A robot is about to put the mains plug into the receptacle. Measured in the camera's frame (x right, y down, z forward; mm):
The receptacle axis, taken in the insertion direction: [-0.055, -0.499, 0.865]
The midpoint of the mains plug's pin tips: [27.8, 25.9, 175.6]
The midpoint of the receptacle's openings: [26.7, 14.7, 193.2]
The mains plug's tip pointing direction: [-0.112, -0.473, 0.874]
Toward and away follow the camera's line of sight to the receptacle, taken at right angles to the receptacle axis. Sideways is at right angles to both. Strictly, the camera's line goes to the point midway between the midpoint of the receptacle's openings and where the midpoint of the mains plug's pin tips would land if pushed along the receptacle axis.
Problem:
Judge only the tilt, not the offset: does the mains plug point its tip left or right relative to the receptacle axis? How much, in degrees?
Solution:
left, 4°
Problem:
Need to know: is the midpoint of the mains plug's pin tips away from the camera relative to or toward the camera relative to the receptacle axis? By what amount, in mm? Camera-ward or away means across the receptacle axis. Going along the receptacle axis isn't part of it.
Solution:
away, 0.9 mm
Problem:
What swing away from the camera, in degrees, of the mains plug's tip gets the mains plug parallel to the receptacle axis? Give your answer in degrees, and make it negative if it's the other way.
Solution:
0
